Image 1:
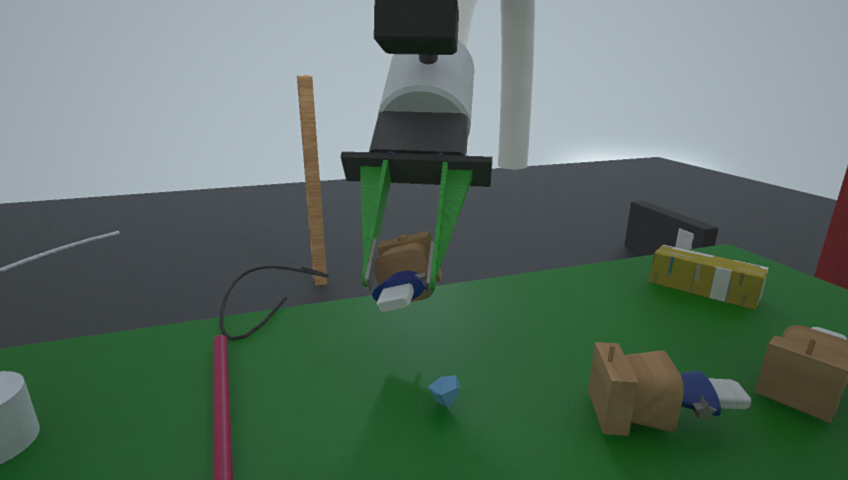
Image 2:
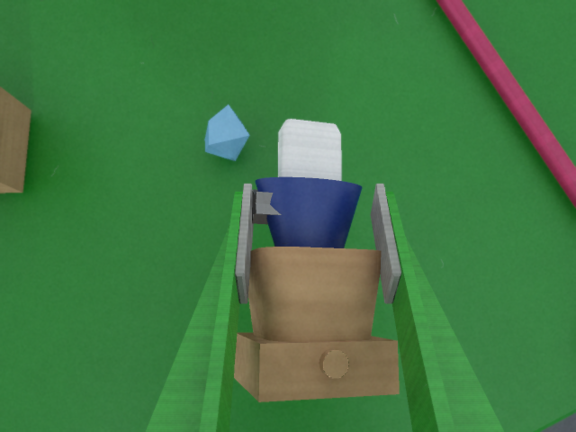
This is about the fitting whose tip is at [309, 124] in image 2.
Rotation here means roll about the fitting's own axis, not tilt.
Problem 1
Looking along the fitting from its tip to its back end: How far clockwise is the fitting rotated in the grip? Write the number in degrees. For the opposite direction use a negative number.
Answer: -17
